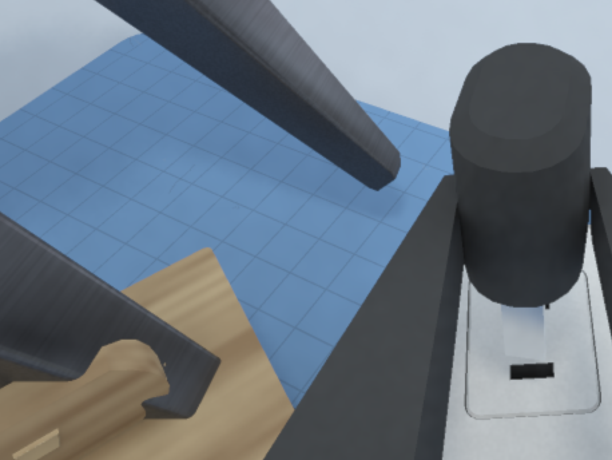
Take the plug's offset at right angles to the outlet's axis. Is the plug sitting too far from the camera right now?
No

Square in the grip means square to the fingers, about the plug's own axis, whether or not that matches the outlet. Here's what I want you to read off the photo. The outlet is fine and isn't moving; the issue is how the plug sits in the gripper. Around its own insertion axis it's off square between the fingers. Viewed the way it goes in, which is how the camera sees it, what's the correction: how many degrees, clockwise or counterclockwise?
12 degrees counterclockwise

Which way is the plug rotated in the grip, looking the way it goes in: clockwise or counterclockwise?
clockwise

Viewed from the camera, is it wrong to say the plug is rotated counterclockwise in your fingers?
Yes

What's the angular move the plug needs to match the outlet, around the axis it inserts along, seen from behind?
12 degrees counterclockwise

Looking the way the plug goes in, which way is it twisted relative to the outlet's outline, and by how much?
Clockwise, 12°
